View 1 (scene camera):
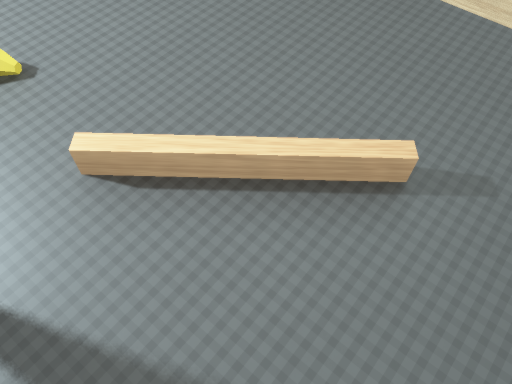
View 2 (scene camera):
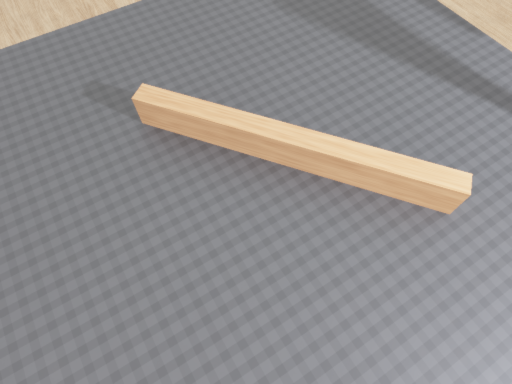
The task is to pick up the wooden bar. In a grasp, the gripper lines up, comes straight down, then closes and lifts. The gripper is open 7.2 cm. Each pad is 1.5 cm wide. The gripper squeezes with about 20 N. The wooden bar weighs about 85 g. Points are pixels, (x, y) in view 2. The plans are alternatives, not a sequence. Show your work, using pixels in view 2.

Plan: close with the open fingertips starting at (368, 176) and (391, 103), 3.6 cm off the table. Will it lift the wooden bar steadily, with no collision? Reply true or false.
Way in: clear.
Between the pads: nothing. They close 0.6 cm short of it.
Answer: false

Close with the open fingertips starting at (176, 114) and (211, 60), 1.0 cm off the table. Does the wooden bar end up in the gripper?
Way in: a finger hits the wooden bar at (178, 101).
Answer: No.

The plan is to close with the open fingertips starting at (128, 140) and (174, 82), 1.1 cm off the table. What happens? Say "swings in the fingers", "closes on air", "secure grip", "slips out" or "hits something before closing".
Way in: clear.
The fingers overlap it by 1.9 cm from their tips.
Width at the pads: 1.8 cm
Once gripped, the pads press on it head-on.
Weight: about 85 g
Center of mass: (288, 145), 12.2 cm horizontally from the middle of where it's gripped
The pads can hold that.
Answer: secure grip

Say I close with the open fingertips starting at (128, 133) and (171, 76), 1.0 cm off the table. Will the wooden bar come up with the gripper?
Way in: clear.
The fingers overlap it by 2.0 cm from their tips.
Width at the pads: 1.7 cm
Once gripped, the pads press on it head-on.
Weight: about 85 g
Center of mass: (288, 145), 12.8 cm horizontally from the middle of where it's gripped
The pads can hold that.
Answer: Yes.

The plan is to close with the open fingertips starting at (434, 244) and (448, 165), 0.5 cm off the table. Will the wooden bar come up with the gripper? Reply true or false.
Way in: clear.
The fingers overlap it by 2.5 cm from their tips.
Width at the pads: 1.8 cm
Once gripped, the pads press on it head-on.
Weight: about 85 g
Center of mass: (288, 145), 12.3 cm horizontally from the middle of where it's gripped
The pads can hold that.
Answer: true
